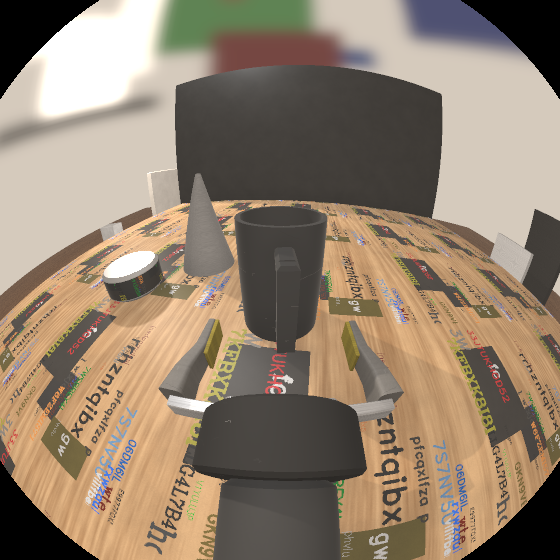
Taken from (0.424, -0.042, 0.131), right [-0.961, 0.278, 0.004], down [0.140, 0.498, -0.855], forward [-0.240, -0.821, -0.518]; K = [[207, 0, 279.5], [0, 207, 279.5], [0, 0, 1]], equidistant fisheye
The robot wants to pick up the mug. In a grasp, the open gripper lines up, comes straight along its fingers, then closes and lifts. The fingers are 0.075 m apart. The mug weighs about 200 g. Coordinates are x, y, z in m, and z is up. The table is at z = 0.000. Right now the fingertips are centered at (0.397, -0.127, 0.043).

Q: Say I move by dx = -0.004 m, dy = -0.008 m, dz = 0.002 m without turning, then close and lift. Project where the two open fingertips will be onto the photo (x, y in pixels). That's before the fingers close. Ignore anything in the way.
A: (225, 316) and (342, 318)

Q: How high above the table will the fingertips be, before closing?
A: 0.044 m

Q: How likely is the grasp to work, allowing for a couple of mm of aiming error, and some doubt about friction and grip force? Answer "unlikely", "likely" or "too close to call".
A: likely

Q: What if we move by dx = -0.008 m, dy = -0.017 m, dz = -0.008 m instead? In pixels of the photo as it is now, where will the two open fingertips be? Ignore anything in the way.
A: (232, 317) and (338, 319)

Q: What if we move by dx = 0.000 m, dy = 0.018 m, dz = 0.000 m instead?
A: (223, 349) and (358, 350)
